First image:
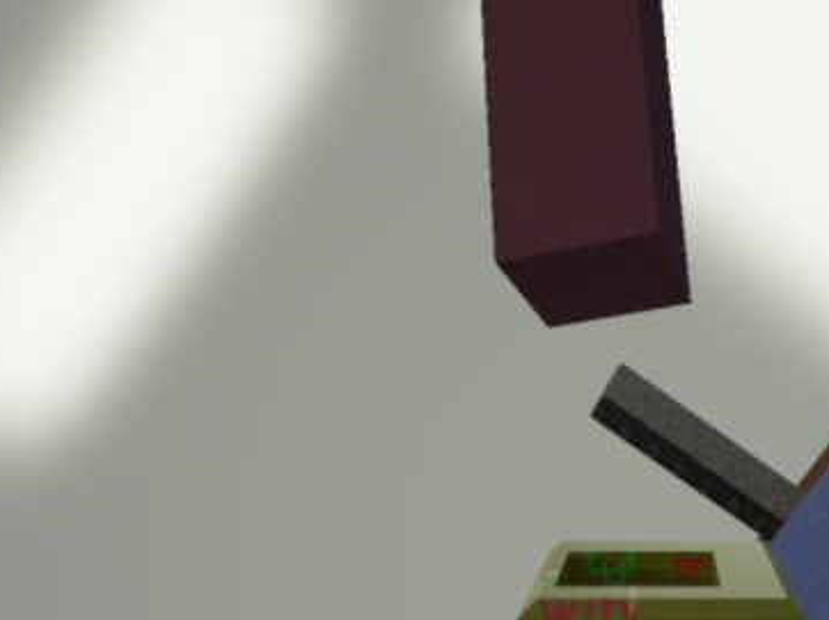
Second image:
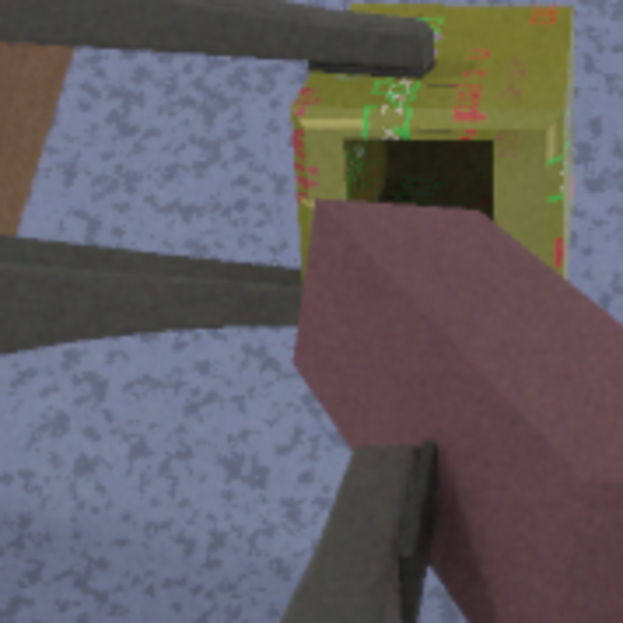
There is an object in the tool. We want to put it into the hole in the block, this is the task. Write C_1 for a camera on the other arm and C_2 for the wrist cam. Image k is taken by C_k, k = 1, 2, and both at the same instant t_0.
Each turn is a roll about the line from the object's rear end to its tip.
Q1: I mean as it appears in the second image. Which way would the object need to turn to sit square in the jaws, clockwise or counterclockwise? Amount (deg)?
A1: counterclockwise, 10 degrees
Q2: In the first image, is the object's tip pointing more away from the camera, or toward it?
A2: toward
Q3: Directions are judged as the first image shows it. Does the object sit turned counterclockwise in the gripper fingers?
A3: yes
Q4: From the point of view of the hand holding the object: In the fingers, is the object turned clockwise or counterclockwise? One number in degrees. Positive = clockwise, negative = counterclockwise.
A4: +10
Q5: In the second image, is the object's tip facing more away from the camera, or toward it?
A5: away
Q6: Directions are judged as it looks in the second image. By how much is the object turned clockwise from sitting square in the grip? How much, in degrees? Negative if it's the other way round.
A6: +10
